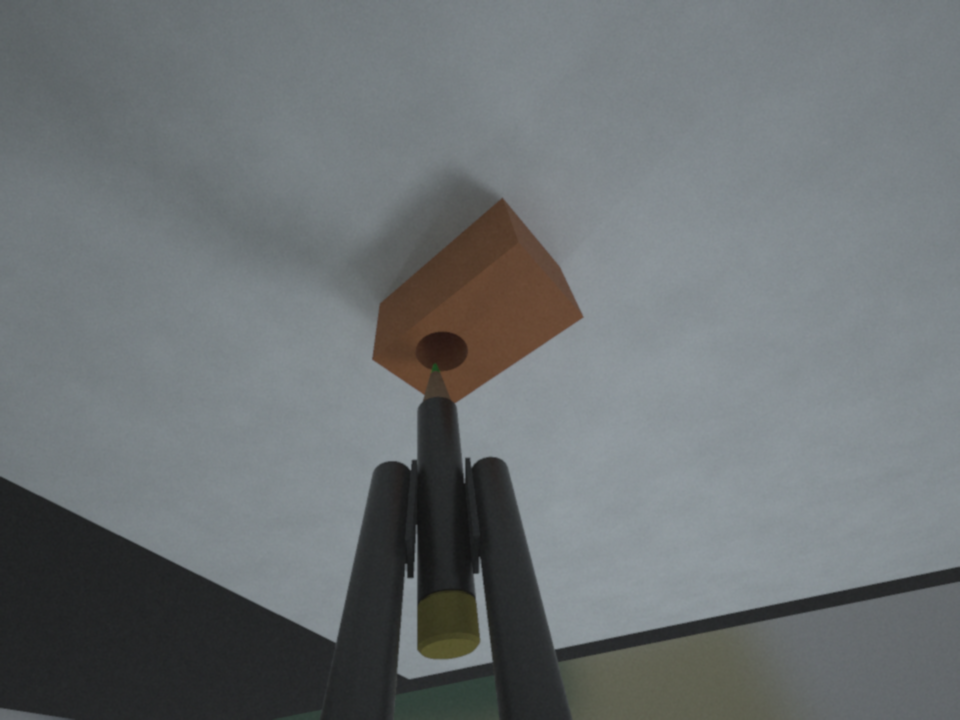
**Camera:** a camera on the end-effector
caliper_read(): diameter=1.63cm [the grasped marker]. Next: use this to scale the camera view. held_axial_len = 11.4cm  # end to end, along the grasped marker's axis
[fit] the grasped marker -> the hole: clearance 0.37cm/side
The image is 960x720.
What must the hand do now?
Tilt the grasped marker's back end 3 deg to the far side, pivoting on its leading end. Move the grasped marker 3.3 mm right and 6.1 mm to the near side. Then slide it straight in.
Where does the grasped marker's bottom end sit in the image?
(435, 364)
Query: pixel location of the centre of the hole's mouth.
(441, 352)
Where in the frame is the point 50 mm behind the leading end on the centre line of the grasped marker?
(439, 450)
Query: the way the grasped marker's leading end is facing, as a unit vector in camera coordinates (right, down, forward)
[-0.11, -0.63, 0.77]
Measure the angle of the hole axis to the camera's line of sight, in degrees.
40 deg
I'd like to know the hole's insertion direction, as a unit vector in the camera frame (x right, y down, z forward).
[-0.10, -0.66, 0.74]
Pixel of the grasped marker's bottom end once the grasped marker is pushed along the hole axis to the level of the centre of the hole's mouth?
(435, 362)
